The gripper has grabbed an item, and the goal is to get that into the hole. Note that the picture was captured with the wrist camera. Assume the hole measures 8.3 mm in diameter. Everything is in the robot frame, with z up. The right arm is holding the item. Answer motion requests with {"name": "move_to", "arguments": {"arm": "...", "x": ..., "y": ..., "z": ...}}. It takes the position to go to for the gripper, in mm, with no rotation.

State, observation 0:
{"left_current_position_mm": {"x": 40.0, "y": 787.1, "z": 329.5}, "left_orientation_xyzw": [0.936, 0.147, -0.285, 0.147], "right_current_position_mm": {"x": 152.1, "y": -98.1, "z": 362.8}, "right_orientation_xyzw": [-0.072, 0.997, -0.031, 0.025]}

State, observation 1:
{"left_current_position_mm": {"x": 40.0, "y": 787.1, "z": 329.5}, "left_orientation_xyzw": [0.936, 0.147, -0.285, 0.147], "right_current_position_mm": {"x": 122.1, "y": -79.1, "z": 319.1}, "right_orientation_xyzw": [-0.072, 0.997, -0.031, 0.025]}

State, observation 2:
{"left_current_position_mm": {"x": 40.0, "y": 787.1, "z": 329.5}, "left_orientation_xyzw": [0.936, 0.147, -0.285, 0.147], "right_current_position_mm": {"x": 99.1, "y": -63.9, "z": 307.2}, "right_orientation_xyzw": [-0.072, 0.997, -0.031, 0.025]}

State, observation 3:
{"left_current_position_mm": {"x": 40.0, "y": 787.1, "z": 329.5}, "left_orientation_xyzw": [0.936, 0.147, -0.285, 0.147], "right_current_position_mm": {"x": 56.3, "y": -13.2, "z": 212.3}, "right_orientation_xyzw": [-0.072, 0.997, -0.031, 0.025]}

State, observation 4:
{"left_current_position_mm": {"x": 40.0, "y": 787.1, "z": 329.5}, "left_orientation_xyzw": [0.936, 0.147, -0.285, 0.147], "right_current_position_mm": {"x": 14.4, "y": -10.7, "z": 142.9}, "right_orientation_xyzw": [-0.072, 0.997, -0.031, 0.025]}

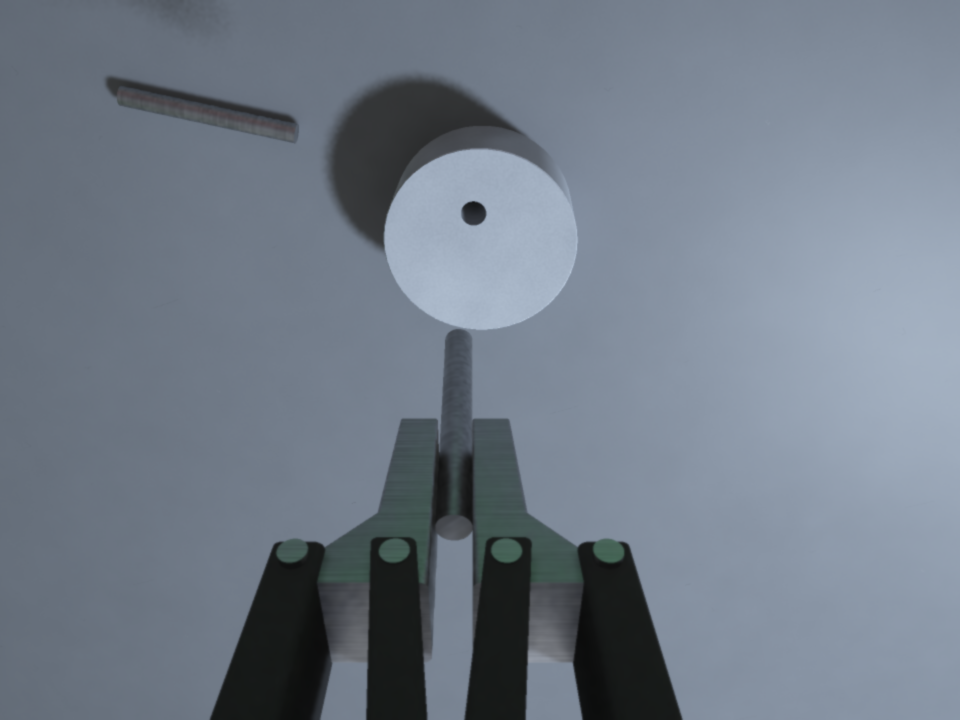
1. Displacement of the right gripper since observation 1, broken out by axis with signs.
{"x": -107.7, "y": 68.4, "z": -176.2}

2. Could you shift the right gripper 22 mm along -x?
{"name": "move_to", "arguments": {"arm": "right", "x": -7.6, "y": -10.7, "z": 142.9}}
